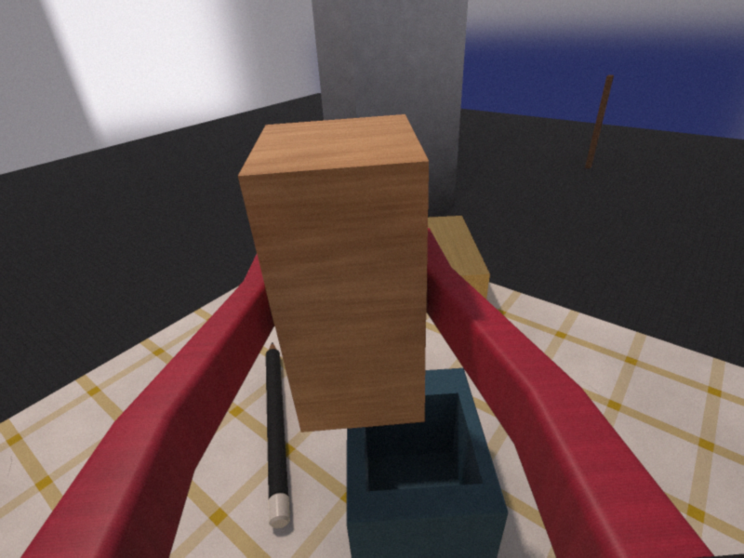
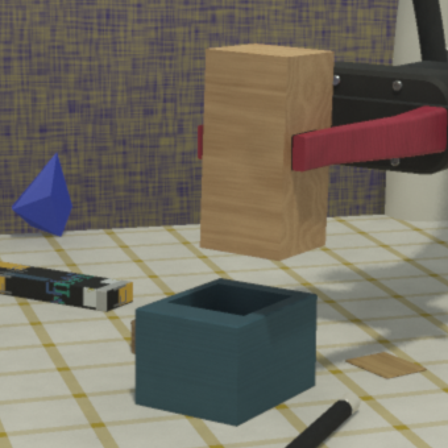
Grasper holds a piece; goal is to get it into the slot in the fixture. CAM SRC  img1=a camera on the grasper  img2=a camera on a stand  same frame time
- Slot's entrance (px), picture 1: [417, 437]
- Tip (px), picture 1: [360, 380]
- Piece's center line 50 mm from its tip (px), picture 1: [348, 264]
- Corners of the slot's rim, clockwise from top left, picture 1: [362, 399], [458, 392], [483, 483], [366, 491]
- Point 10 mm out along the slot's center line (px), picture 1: [417, 420]
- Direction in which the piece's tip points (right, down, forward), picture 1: [0.06, 0.82, 0.57]
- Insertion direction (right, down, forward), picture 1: [0.04, 0.83, 0.55]
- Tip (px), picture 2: [263, 246]
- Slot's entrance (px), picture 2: [230, 299]
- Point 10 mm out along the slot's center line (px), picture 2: [230, 277]
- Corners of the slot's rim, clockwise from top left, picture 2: [166, 302], [218, 283], [293, 295], [243, 316]
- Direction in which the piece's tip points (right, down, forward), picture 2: [-0.05, 0.98, 0.17]
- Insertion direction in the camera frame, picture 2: [-0.03, 0.98, 0.18]
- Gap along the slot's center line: 28 mm
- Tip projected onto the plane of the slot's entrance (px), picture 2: [262, 308]
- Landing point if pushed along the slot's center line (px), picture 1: [364, 429]
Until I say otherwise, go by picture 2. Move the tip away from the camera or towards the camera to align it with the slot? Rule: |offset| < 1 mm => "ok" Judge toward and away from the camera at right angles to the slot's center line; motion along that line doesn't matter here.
Away
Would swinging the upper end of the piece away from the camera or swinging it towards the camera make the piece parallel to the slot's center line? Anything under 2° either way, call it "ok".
ok
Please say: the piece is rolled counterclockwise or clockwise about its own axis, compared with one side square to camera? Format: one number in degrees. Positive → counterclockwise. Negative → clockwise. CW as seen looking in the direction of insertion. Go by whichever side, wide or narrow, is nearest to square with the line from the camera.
-31
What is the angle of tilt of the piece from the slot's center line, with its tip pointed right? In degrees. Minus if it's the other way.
-1
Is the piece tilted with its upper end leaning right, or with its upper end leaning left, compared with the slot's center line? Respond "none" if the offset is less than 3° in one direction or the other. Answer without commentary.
none
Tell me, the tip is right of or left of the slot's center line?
Right
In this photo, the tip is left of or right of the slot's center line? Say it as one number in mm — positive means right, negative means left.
+14
